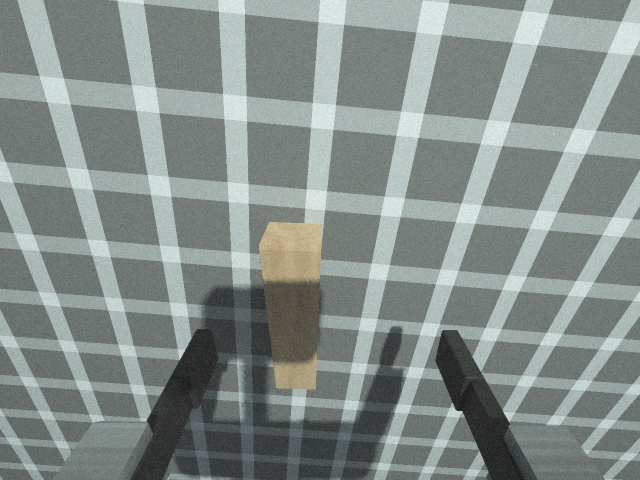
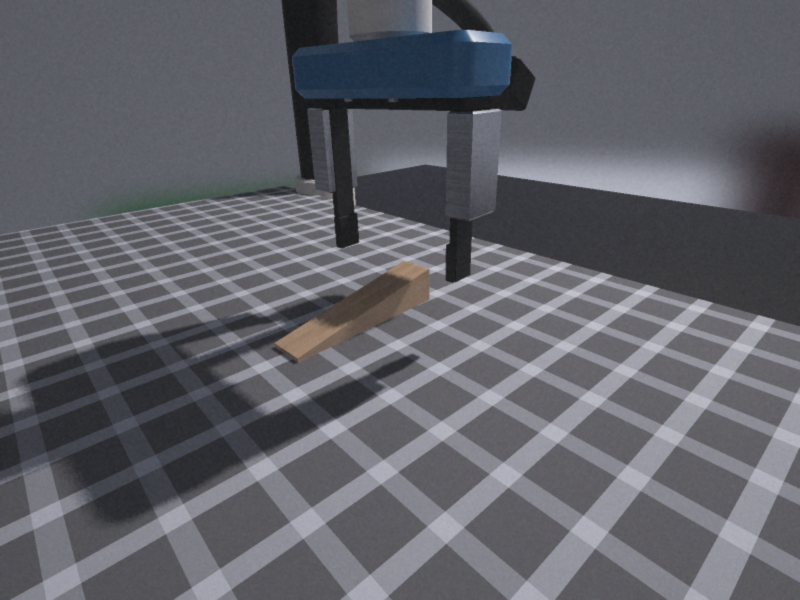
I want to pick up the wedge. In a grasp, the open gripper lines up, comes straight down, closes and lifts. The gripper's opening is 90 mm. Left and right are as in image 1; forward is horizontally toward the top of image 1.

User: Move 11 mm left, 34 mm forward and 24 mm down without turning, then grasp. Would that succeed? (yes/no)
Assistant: yes

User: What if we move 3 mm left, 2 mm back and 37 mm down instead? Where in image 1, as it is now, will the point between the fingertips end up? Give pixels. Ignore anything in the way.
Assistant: [320, 293]

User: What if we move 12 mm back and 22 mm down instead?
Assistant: [325, 330]

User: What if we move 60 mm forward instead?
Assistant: [327, 202]

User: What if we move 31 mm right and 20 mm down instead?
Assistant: [393, 313]
